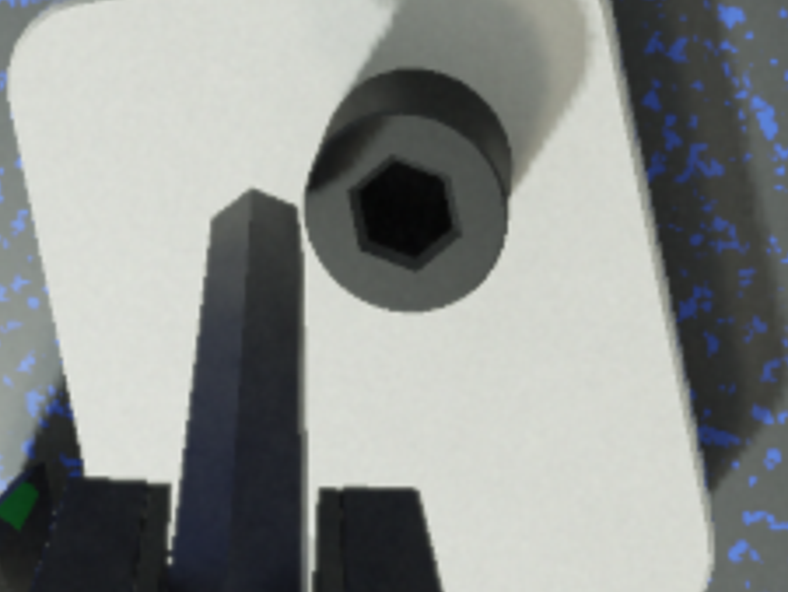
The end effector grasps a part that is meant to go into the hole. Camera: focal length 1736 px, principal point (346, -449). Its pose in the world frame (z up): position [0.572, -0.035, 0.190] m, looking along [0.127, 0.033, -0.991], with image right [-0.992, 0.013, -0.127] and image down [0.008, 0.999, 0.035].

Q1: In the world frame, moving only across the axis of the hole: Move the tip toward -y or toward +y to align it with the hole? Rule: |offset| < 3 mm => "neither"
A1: neither

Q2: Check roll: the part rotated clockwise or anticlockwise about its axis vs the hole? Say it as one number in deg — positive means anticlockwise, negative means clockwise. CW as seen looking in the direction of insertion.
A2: -5

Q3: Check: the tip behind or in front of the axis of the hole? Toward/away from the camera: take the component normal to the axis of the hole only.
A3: behind

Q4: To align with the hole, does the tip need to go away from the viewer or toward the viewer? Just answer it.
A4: toward

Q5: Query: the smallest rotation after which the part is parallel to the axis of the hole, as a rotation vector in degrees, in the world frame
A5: [-2, 9, 0]

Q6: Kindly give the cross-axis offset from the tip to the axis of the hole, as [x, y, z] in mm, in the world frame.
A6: [-13.4, -0.3, 0.0]

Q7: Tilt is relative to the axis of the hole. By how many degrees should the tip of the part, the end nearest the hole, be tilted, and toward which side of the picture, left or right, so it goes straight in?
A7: 8° to the right

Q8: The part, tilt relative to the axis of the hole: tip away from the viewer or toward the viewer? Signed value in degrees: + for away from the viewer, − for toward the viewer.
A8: +5

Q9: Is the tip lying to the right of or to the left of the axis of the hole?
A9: left

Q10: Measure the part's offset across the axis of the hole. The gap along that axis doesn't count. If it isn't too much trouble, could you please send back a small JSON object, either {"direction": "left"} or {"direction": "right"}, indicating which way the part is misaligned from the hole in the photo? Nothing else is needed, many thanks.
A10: {"direction": "left"}

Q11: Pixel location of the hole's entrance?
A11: (404, 213)

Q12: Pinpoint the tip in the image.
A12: (257, 234)

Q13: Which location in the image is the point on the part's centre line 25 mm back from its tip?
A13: (251, 357)

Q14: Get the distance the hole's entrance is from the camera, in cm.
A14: 17.9 cm

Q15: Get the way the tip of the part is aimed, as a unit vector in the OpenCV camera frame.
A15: [-0.03, 0.00, 1.00]

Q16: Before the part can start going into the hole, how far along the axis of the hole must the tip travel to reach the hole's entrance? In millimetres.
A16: 5.4 mm

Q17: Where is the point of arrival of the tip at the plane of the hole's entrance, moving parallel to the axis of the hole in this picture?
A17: (267, 210)

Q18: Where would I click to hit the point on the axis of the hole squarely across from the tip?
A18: (399, 236)
